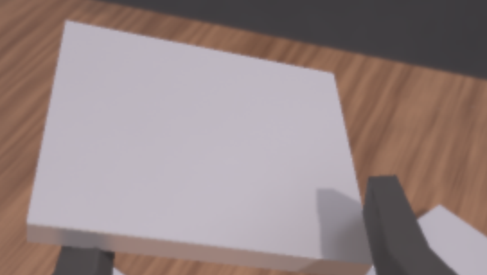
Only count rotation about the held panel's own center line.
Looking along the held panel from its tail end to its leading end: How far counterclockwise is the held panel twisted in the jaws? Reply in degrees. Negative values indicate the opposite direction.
-17

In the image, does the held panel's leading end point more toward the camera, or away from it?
Away

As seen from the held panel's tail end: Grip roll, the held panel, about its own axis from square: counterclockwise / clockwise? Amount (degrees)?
Clockwise, 17°

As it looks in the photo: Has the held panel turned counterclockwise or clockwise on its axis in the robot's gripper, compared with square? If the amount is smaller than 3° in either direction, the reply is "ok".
Clockwise
